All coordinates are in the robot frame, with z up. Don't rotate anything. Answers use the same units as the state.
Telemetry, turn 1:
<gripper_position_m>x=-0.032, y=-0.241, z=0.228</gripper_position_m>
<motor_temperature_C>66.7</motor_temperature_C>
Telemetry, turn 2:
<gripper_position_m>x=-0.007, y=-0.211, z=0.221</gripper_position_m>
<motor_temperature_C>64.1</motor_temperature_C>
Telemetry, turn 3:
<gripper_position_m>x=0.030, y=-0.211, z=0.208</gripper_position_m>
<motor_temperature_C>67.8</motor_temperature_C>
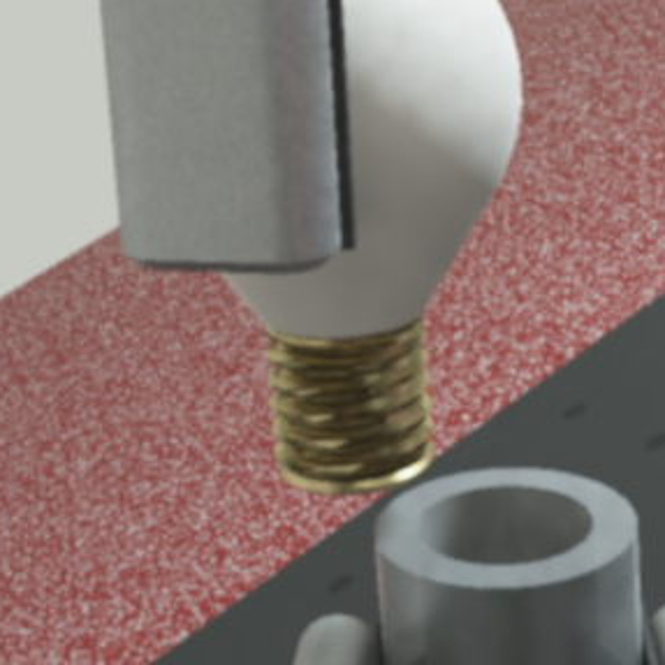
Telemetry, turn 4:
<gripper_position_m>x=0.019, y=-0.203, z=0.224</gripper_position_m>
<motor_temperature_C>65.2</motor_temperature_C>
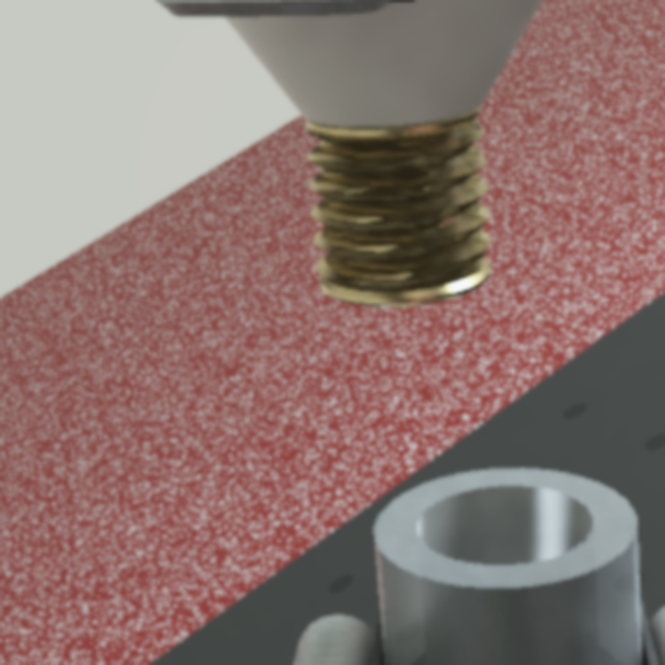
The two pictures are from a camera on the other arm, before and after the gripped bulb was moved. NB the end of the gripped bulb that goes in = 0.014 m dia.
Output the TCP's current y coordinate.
-0.203

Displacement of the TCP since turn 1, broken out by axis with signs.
x=0.051, y=0.038, z=-0.004

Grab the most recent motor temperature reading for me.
65.2 C
